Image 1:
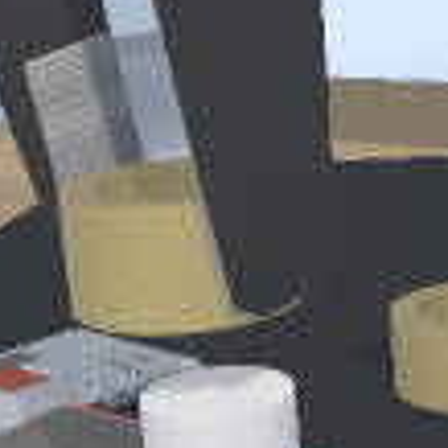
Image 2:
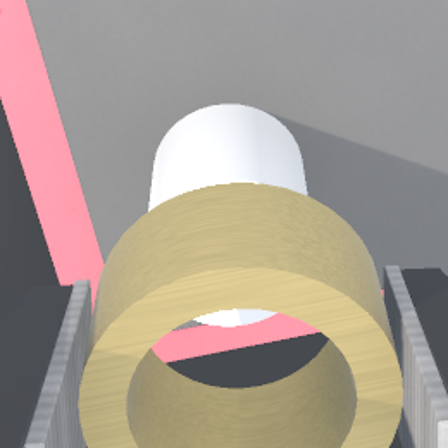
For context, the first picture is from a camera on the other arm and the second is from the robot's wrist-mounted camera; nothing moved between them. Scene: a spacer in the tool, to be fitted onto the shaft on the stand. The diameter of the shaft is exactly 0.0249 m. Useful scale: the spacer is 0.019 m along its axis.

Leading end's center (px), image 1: [190, 298]
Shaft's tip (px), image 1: [216, 391]
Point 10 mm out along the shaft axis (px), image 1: [210, 332]
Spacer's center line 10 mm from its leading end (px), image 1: [183, 236]
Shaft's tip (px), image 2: [230, 254]
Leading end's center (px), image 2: [239, 306]
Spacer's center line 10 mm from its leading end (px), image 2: [240, 355]
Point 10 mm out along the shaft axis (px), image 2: [231, 295]
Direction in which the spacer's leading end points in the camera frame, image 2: [-0.07, -0.36, 0.93]
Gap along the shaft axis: 16 mm
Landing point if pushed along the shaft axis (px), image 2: [237, 240]
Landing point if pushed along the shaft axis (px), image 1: [200, 394]
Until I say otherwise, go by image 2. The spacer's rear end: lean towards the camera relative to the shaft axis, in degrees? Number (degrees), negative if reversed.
0
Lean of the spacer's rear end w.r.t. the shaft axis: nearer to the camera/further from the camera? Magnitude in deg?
0°
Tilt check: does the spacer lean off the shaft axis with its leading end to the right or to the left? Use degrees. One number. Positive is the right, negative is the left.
0
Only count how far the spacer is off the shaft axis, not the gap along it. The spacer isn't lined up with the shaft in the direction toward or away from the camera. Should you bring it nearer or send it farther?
Farther
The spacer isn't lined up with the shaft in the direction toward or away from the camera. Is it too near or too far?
Too near
